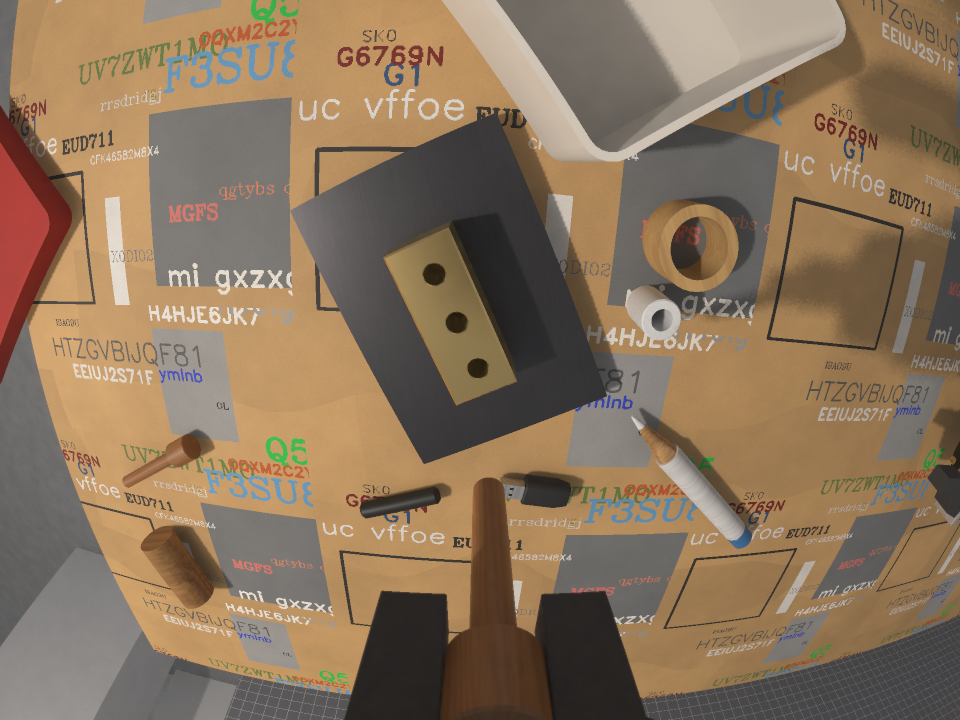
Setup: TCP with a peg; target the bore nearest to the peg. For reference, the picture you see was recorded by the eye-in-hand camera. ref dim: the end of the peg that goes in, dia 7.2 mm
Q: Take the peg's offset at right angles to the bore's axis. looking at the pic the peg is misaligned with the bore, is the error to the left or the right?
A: to the right
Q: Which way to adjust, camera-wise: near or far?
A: Far.
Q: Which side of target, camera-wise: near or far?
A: Near.
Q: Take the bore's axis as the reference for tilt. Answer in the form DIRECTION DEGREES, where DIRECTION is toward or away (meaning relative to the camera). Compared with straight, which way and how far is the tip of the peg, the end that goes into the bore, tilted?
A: away 8.2
